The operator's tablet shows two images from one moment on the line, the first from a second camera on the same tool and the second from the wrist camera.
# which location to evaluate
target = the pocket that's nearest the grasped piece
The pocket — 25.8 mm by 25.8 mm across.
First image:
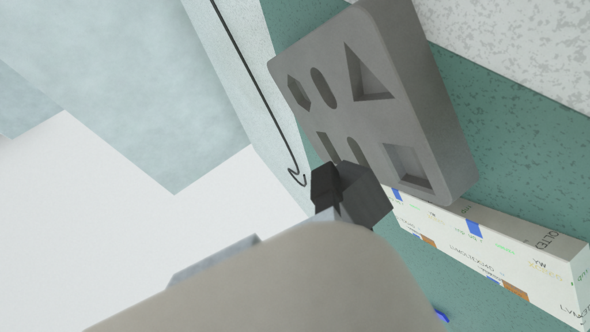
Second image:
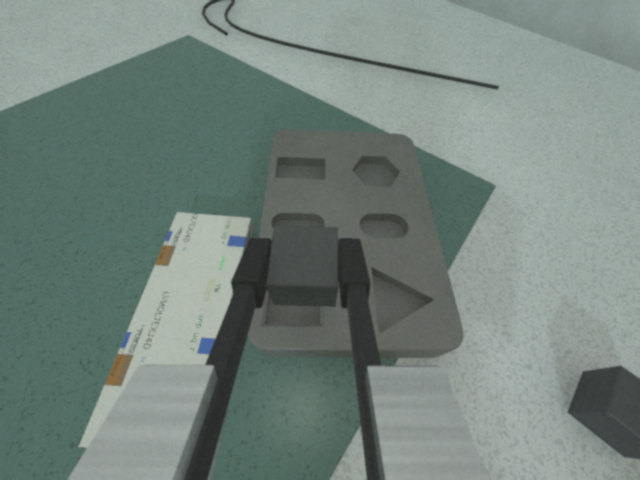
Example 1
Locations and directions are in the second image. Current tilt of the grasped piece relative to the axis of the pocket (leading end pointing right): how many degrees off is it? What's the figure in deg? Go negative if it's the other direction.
3

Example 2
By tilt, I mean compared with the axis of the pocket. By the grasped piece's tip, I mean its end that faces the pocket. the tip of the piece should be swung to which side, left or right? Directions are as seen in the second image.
left

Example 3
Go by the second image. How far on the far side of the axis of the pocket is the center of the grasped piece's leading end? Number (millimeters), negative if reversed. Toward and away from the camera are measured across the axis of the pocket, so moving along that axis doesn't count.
0.0

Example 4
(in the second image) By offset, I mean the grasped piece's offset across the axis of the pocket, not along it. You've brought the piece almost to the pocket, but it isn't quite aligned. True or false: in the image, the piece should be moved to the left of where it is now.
True

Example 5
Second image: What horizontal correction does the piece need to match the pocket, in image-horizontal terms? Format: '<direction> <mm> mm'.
left 5.8 mm

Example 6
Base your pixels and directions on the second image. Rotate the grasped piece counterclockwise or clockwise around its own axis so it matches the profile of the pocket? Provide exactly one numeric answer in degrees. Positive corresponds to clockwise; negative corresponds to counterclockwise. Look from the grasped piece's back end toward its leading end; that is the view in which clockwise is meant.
-2

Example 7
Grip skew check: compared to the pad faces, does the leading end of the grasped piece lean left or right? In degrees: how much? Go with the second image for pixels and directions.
0 degrees

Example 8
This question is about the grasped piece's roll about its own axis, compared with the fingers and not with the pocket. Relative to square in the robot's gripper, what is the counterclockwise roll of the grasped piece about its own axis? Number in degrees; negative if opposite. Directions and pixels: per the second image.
-2
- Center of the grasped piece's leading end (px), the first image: (368, 182)
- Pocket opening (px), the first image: (404, 167)
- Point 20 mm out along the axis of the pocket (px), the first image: (375, 189)
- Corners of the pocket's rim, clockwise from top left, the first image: (379, 144), (412, 149), (432, 192), (398, 181)
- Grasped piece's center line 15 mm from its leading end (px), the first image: (345, 201)
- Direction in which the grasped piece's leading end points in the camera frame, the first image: [0.77, -0.61, 0.17]
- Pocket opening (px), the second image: (294, 296)
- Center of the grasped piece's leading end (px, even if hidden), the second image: (306, 277)
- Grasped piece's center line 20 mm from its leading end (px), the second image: (304, 255)
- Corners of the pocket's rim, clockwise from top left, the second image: (270, 272), (320, 273), (320, 323), (264, 322)
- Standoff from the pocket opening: 21.6 mm
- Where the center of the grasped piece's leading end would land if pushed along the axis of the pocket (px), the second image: (306, 296)
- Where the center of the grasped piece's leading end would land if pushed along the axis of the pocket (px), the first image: (399, 158)

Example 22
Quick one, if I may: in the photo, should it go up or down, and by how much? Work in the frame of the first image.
Down, 5.2 mm

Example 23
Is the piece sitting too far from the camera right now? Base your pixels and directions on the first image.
No

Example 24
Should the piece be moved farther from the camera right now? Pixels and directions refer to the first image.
Yes
